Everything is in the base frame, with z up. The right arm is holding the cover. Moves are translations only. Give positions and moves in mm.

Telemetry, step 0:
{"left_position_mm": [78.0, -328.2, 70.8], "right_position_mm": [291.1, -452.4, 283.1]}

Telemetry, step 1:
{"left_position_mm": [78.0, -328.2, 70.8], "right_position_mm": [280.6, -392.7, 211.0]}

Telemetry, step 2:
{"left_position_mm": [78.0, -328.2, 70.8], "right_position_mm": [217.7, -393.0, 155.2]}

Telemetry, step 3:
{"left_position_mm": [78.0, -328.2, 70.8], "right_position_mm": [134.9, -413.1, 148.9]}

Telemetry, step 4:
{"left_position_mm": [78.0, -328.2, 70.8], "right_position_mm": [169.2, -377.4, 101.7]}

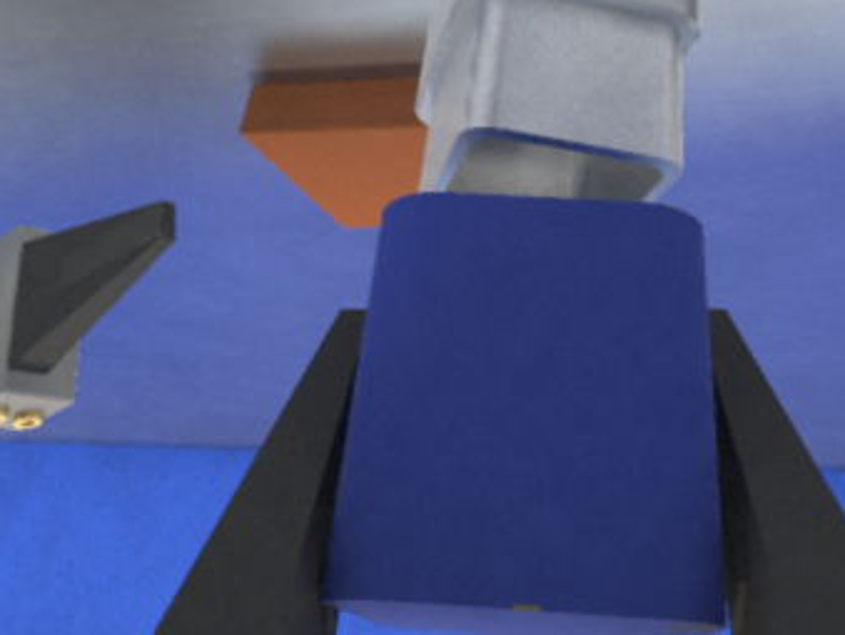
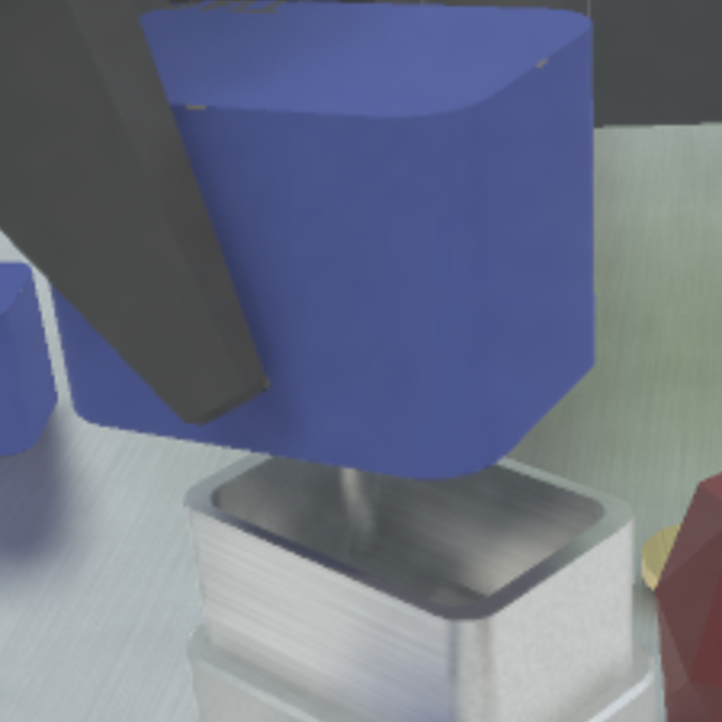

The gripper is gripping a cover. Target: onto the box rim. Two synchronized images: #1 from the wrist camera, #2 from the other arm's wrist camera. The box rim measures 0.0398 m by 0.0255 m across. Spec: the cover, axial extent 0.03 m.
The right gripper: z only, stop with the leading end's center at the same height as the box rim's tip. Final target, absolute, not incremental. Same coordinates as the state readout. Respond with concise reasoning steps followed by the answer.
Now at [169.2, -377.4, 101.7]
Move by [0.0, 0.0, -10.7]
x: 169.2 + 0.0 = 169.2
y: -377.4 + 0.0 = -377.4
z: 101.7 - 10.7 = 91.0
Answer: [169.2, -377.4, 91.0]

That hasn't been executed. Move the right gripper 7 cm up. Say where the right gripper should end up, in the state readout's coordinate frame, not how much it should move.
[169.2, -377.4, 171.7]
